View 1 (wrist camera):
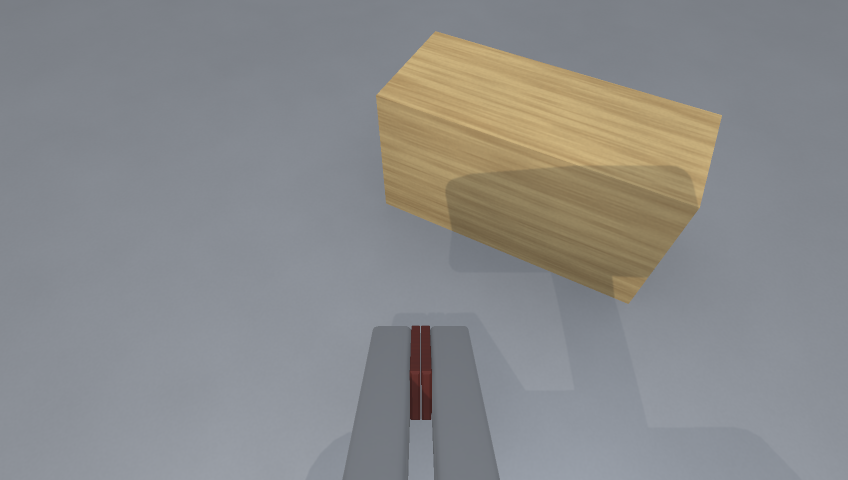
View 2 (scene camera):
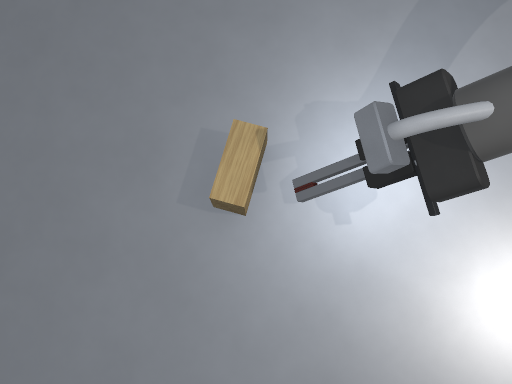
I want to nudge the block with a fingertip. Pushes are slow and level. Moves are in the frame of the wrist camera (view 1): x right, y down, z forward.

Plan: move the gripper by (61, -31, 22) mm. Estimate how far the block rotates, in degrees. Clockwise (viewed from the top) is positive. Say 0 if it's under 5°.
-25

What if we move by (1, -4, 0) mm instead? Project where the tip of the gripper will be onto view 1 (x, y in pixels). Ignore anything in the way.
(424, 330)
